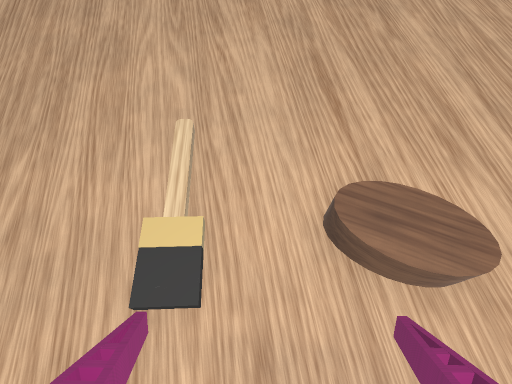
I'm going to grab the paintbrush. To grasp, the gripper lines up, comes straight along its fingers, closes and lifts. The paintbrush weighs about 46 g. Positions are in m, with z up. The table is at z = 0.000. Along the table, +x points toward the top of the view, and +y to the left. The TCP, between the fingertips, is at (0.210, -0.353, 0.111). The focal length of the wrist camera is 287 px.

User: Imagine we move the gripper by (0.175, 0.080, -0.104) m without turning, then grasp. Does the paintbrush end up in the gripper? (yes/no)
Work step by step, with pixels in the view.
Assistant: Open fingertips: (130, 141) and (228, 144)
Their height above the table: 0.007 m
Way in: clear.
The fingers overlap it by 0.012 m from their tips.
Width at the pads: 0.018 m
Once gripped, the pads press on it head-on.
Weight: about 46 g
Center of mass: (175, 219)
The pads can hold that.
Answer: yes

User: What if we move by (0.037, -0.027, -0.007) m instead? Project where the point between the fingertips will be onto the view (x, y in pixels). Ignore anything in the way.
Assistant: (325, 242)

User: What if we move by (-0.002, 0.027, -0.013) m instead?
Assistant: (207, 332)
